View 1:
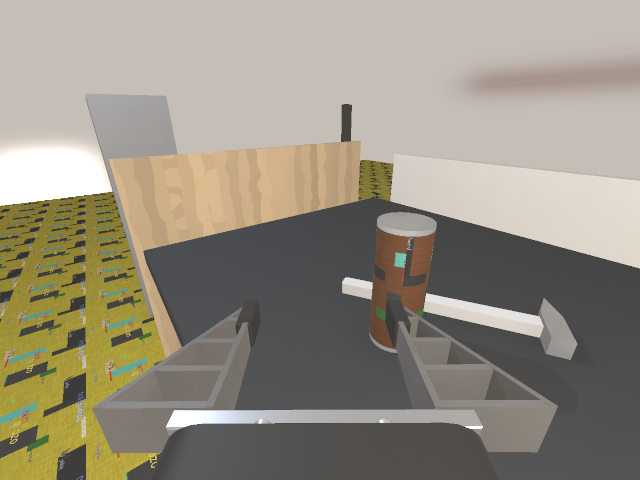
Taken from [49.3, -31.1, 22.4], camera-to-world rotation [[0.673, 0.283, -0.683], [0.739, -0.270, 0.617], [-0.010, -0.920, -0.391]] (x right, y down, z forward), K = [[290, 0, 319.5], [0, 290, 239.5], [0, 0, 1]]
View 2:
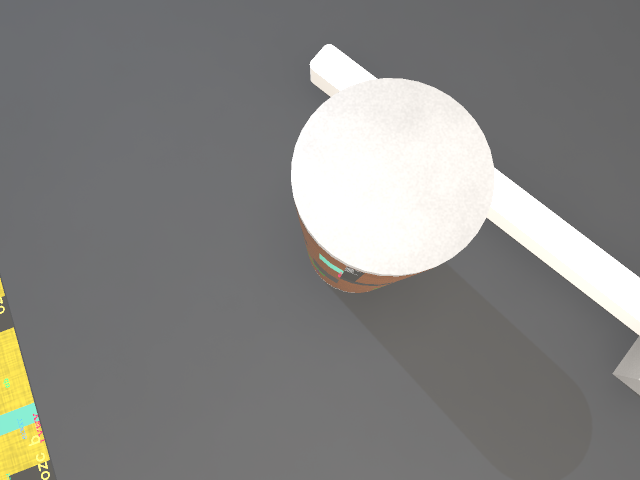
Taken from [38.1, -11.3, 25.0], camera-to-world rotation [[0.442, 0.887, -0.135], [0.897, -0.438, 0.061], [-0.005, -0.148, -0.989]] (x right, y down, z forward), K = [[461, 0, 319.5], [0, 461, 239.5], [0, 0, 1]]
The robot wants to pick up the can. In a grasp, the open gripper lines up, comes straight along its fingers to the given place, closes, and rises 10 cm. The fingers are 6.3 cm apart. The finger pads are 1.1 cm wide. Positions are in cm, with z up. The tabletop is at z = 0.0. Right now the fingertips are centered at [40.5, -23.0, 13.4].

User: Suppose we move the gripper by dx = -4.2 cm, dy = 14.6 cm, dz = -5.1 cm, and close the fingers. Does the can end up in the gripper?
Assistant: Yes.

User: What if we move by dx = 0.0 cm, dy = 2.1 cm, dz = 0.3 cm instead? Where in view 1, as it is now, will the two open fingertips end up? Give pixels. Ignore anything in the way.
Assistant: [293, 290] and [409, 289]

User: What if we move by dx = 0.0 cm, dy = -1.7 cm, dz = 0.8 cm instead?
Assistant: [226, 313] and [365, 312]
